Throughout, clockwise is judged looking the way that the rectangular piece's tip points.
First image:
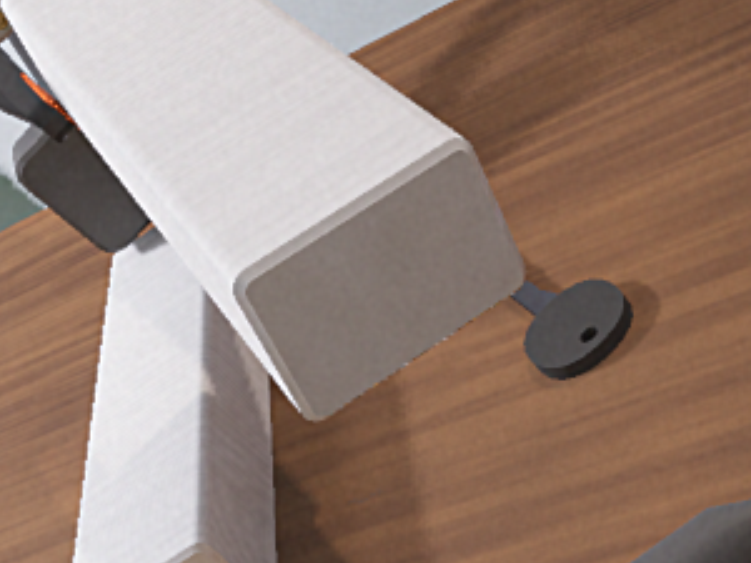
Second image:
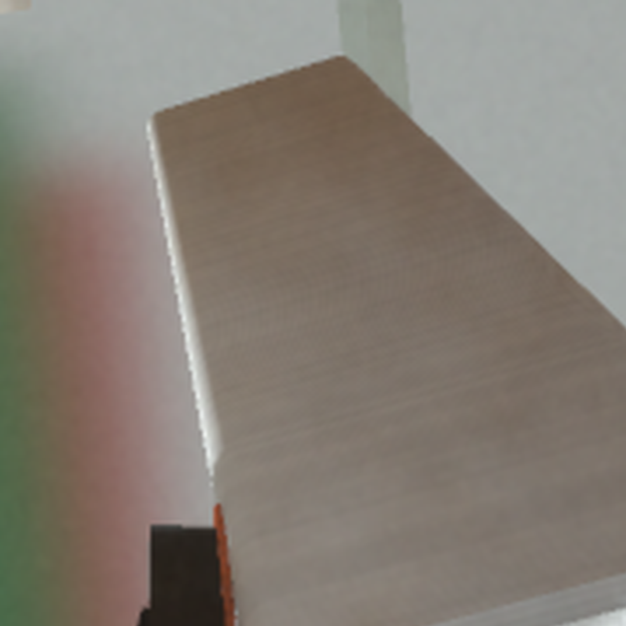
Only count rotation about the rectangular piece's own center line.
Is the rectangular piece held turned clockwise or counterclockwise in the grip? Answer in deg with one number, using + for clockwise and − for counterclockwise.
-19
